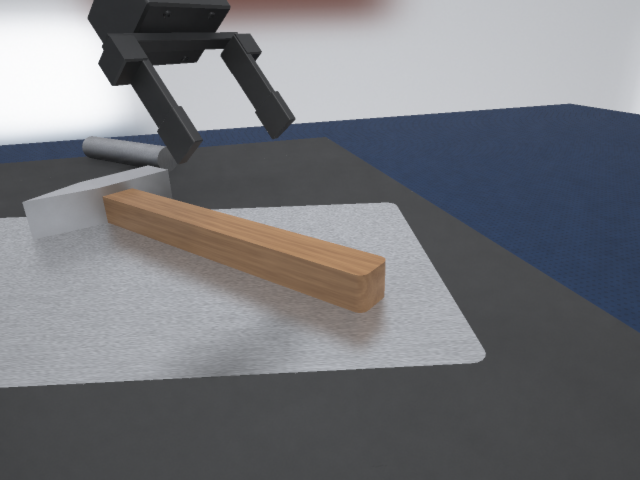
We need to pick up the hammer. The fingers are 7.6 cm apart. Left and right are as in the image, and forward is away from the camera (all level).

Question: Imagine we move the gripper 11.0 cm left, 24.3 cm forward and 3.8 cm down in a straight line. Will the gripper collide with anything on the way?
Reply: No.
